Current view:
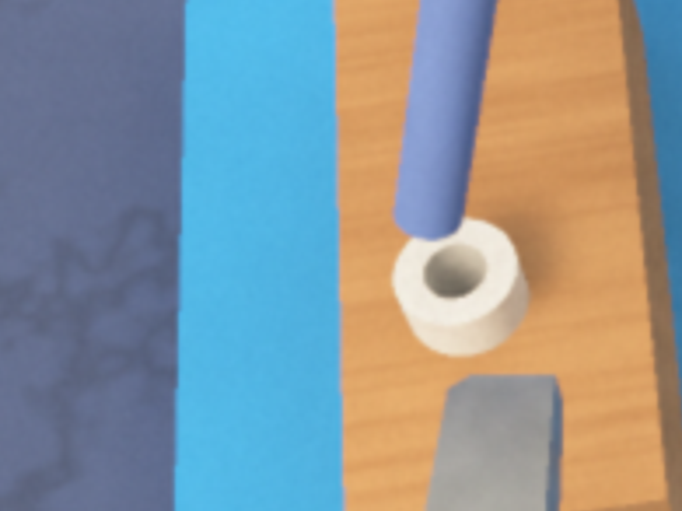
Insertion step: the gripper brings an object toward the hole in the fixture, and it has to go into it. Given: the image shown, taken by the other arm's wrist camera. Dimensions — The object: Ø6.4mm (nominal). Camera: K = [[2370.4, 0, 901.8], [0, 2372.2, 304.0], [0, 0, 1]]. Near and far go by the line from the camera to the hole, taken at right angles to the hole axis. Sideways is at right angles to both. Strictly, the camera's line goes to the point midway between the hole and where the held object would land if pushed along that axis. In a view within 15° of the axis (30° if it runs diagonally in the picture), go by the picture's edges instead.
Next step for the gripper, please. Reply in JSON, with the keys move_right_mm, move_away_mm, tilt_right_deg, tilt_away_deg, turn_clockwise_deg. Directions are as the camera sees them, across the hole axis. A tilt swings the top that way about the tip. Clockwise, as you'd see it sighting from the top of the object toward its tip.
{"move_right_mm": 0.2, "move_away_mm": 10.5, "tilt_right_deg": -21, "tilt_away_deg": -3, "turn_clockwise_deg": 0}
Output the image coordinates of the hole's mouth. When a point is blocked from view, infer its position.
(455, 271)
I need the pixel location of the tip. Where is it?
(428, 215)
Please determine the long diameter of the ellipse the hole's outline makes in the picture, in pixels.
66
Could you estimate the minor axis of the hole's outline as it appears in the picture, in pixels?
54
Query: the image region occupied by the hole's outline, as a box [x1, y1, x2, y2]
[422, 243, 487, 299]
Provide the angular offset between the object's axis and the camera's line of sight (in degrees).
43.6
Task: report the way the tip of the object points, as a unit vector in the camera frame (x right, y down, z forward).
[-0.24, 0.66, 0.72]
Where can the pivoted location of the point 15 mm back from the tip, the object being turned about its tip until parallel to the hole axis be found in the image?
(387, 121)
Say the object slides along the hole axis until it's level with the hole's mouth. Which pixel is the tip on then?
(487, 349)
